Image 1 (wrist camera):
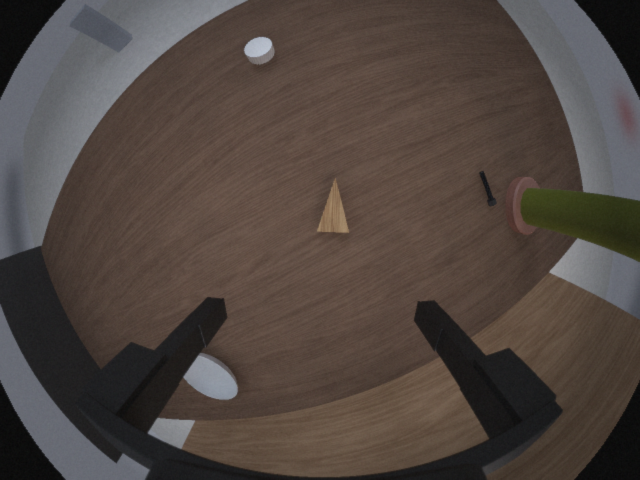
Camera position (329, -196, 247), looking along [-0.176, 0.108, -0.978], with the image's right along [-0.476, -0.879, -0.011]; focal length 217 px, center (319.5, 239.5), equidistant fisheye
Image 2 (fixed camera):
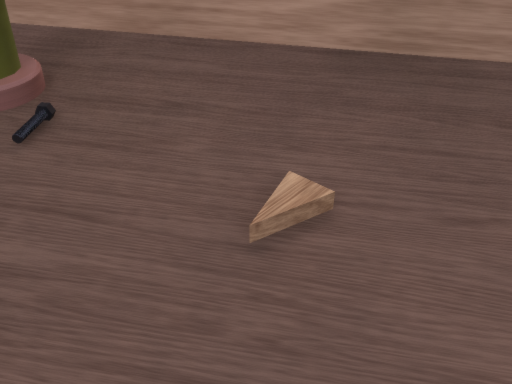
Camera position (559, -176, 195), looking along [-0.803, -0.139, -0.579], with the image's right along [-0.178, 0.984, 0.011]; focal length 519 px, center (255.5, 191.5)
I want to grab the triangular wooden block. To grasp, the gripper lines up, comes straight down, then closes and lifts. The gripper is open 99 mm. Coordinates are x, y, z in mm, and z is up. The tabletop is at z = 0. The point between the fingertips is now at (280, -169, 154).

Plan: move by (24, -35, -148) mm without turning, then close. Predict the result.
It's held firmly, and lifts cleanly.

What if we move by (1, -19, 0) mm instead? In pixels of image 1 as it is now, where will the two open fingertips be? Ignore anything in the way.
(253, 292) and (445, 291)

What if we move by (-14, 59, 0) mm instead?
(179, 351) and (327, 370)

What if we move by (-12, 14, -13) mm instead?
(229, 321) and (392, 325)
